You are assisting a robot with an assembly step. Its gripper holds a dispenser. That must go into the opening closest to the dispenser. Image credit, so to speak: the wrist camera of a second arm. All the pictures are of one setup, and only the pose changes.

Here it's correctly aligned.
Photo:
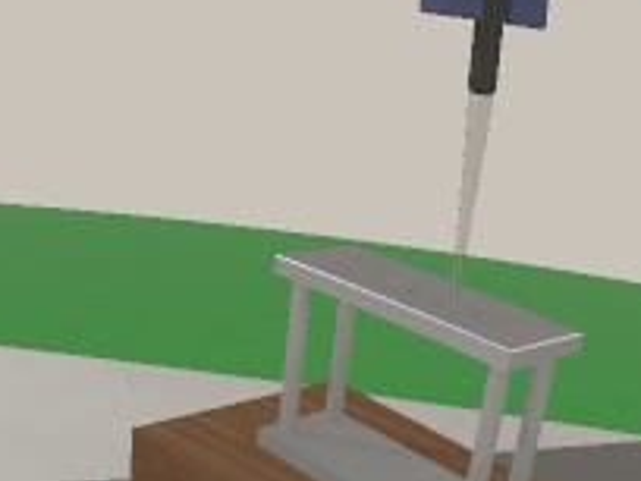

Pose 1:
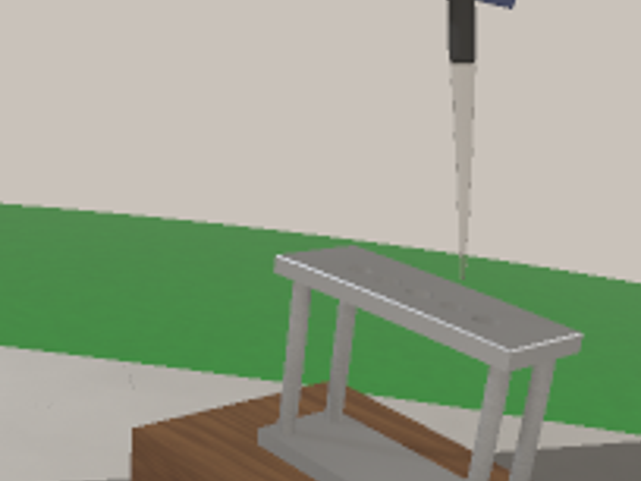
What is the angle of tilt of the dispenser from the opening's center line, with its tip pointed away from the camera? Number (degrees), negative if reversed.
-5
